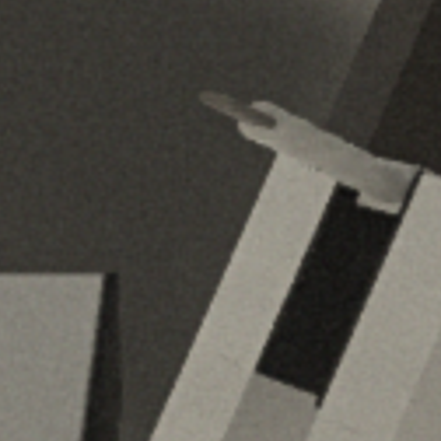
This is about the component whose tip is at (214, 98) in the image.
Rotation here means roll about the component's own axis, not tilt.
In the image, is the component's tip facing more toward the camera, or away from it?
Toward
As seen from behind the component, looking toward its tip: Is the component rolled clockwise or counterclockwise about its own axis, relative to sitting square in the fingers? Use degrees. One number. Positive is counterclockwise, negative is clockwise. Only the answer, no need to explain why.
-5
